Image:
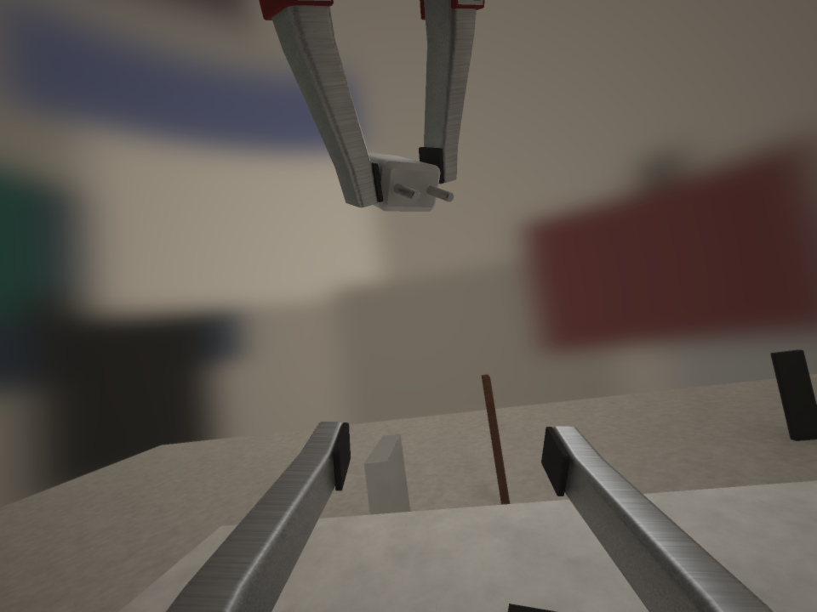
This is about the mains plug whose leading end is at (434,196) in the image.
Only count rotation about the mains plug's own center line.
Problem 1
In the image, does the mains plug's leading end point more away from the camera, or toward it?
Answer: Toward

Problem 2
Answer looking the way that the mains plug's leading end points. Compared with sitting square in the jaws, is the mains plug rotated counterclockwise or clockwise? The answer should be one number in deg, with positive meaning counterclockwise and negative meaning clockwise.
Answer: 14
